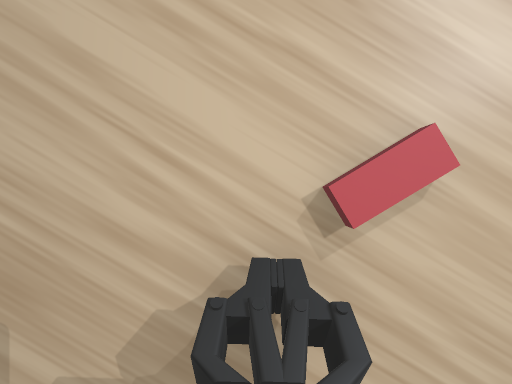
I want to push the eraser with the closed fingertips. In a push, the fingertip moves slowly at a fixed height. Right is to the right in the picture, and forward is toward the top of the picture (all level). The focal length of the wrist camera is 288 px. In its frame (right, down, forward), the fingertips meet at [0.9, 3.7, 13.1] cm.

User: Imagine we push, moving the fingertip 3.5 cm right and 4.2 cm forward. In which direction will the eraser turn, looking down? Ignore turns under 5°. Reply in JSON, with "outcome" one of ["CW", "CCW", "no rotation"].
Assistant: {"outcome": "CW"}
